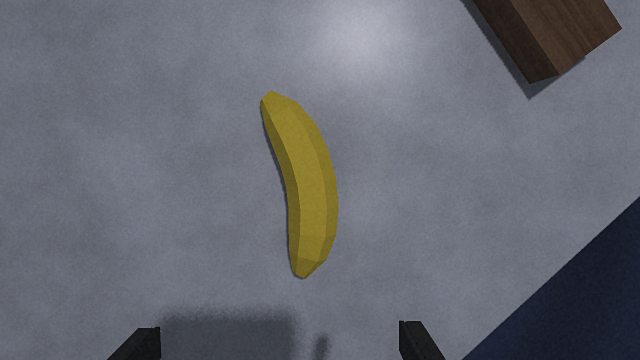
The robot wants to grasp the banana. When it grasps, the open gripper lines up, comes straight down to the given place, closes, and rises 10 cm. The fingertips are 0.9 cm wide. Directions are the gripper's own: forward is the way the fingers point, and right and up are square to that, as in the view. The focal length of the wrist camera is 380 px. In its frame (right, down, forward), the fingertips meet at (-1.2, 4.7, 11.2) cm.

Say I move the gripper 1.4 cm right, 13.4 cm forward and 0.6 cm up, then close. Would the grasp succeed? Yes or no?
Yes
